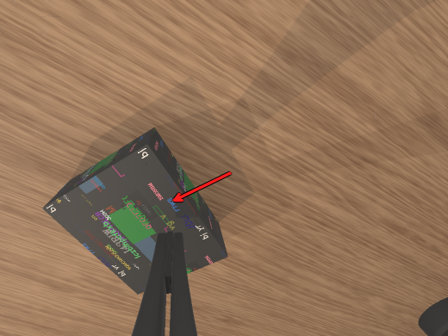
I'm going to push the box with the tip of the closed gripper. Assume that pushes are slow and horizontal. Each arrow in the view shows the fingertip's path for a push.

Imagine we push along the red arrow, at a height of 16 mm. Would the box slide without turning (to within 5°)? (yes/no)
yes

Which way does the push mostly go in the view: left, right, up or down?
left
